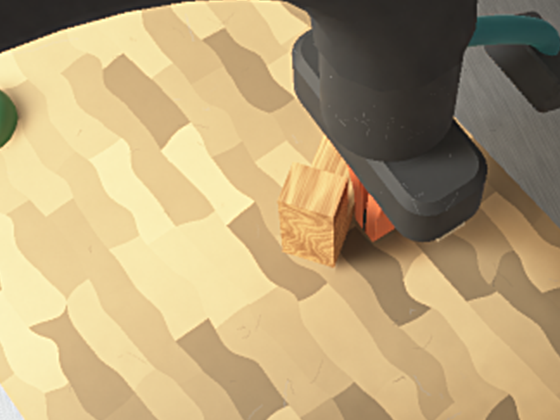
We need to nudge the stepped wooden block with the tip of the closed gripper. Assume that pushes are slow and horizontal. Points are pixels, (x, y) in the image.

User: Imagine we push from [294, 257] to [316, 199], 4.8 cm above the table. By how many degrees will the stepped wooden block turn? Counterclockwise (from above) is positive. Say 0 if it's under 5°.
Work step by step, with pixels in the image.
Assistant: In the image, it goes mostly up.
The center of mass is at [323, 200]. Projected to the push's height, it's at [322, 183].
The push's line passes through the center of mass.
Pushing up, through the center of mass, slides it with almost no turn.
Answer: 0
